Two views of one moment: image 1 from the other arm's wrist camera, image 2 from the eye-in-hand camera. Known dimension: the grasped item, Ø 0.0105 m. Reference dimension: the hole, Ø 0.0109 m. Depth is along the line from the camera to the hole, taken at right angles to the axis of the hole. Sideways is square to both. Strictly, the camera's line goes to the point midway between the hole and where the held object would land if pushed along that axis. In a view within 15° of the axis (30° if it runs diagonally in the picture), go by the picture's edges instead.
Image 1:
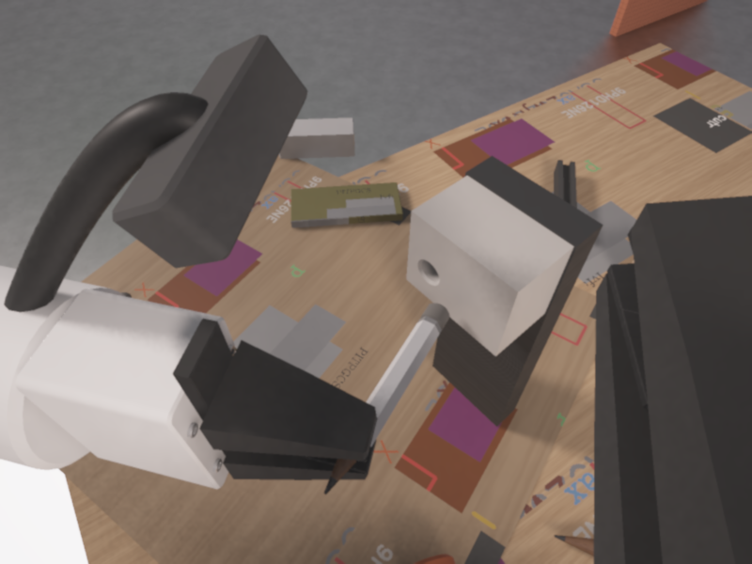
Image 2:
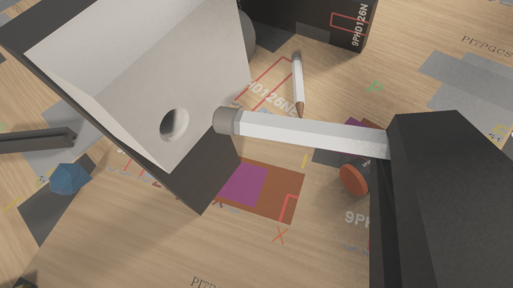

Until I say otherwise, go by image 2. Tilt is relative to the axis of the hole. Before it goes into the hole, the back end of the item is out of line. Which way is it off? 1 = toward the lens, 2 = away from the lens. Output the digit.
2
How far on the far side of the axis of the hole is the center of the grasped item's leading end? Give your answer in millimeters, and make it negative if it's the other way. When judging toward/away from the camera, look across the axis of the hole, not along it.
13
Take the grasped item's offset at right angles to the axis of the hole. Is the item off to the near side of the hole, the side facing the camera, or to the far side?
far
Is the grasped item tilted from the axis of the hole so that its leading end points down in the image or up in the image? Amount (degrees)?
Down, 18 deg
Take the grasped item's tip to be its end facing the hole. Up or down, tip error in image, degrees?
Down 18°
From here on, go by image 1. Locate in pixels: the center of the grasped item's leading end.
[439, 310]
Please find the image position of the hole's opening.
[428, 272]
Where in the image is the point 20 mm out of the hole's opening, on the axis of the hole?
[394, 296]
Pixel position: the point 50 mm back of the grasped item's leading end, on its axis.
[382, 402]
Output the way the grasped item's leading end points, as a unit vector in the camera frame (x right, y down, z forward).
[0.50, -0.65, 0.57]
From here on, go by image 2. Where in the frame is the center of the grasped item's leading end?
[217, 119]
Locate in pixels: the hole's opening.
[174, 124]
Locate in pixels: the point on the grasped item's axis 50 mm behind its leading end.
[353, 140]
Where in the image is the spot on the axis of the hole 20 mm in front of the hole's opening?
[219, 150]
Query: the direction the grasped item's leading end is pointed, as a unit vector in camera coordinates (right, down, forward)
[-0.95, -0.17, 0.26]
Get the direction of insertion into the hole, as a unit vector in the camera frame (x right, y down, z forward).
[-0.82, -0.44, 0.36]
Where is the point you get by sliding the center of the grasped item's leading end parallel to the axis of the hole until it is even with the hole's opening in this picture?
[206, 113]
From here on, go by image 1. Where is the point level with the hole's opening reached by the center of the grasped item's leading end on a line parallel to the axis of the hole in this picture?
[448, 303]
